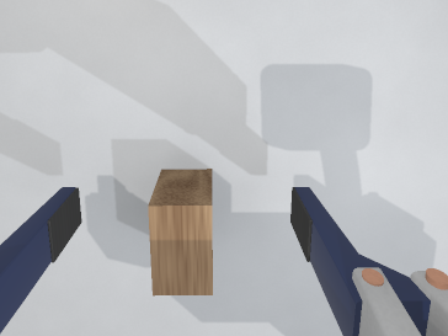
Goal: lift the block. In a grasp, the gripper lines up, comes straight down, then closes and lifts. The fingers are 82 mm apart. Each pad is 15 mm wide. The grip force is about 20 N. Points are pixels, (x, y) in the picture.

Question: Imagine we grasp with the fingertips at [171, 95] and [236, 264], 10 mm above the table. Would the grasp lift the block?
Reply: No
